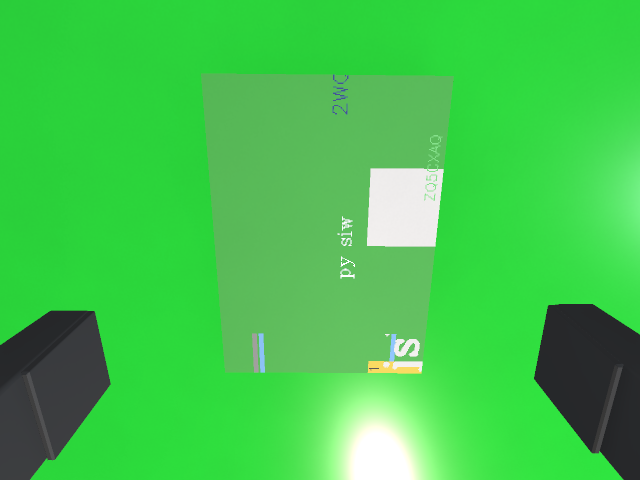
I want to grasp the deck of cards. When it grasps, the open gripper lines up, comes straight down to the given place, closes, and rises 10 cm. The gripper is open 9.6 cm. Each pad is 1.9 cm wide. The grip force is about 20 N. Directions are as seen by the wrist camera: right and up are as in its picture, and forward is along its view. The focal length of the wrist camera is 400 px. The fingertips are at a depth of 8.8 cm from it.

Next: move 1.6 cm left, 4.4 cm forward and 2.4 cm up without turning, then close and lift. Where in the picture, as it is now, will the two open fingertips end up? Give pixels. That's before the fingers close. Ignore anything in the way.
(125, 240) and (417, 236)

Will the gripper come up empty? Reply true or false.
true

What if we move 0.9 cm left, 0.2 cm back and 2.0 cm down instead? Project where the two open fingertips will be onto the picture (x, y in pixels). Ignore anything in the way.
(53, 442) and (501, 436)

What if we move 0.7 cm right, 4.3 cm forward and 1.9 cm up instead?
(195, 253) and (489, 249)
